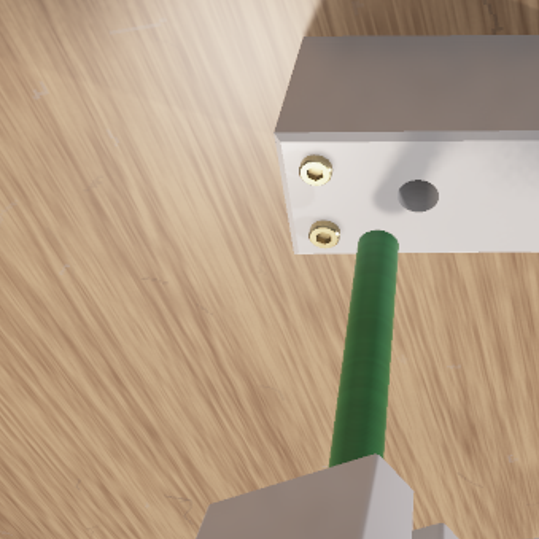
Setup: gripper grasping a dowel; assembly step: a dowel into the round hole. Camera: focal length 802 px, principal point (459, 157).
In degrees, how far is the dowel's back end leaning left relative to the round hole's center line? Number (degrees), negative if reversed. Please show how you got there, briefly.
Leading end at (378, 245)
30 mm back along its center line: (360, 425)
If it were straight, that would be at (360, 425)
The difference has a component of 0.0 px left
At about 8.83 px/mm, that's 0.0 / 8.83 = 0.0 mm
Its back end leans asin(0.0 / 30) = 0° that way
Final answer: 0

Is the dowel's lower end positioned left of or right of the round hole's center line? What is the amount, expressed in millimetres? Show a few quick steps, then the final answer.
Leading end at (378, 245), round hole at (418, 196)
Gap along the axis ≈ 6.3 mm
Pushed straight in, it lands at (381, 216)
Its miss has a component of 35.4 px left
Scale that way ≈ 6.74 px/mm
Offset = 35.4 / 6.74 = 5.3 mm
Final answer: left, 5.3 mm

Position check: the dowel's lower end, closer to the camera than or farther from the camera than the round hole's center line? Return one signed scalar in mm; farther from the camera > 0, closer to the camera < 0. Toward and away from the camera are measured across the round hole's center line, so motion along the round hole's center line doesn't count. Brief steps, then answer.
Leading end at (378, 245), round hole at (418, 196)
Gap along the axis ≈ 6.3 mm
Pushed straight in, it lands at (381, 216)
Its miss has a component of 23.2 px farther from the camera
Scale that way ≈ 5.16 px/mm
Offset = 23.2 / 5.16 = 4.5 mm
Final answer: +4.5

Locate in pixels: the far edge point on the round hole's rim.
(416, 212)

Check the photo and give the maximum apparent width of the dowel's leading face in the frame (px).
41 px

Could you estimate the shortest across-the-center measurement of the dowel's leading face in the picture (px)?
30 px

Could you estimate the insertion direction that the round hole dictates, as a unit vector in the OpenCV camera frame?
[-0.01, -0.59, 0.80]

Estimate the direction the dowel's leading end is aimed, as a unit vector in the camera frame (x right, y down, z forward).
[-0.01, -0.59, 0.80]

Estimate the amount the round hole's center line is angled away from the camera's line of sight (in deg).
39°

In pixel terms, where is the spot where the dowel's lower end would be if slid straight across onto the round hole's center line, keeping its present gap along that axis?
(416, 224)

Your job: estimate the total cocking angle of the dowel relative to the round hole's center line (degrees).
0°
